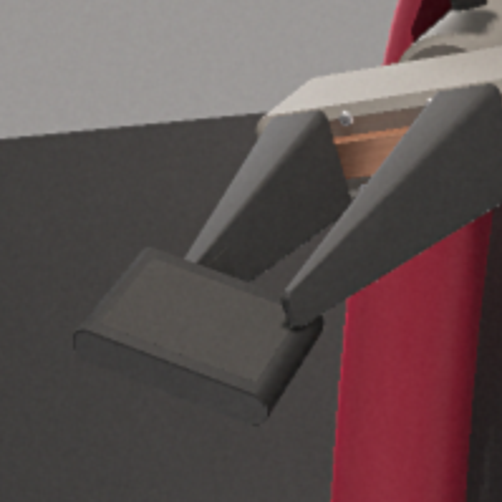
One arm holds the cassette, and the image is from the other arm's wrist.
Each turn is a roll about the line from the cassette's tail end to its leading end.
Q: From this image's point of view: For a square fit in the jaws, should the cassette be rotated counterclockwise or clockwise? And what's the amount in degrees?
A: 29.6 deg counterclockwise
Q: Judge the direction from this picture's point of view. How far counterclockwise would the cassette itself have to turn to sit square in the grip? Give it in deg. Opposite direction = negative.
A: +29.6
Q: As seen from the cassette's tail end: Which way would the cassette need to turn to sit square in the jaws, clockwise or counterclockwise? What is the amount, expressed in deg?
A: 29.6 deg clockwise
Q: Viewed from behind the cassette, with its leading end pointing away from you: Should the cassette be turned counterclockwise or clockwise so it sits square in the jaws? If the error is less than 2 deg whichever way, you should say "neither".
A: Clockwise
